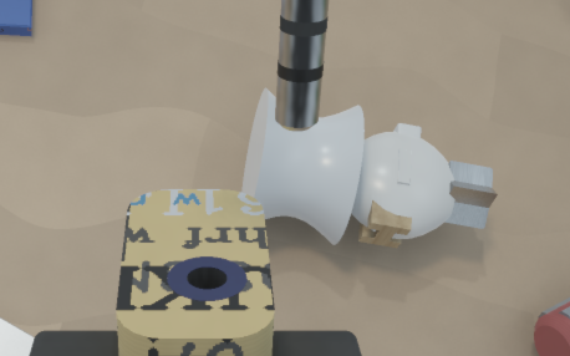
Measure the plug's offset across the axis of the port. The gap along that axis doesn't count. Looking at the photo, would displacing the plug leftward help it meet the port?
Yes

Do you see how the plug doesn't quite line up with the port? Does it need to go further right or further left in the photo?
It needs to go further left.

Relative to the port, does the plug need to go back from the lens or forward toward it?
Back from the lens, 3.3 mm.

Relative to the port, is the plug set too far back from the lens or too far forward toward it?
Too far forward toward the lens, 3.3 mm.

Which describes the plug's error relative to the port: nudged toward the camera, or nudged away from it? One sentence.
It's nudged toward the camera.
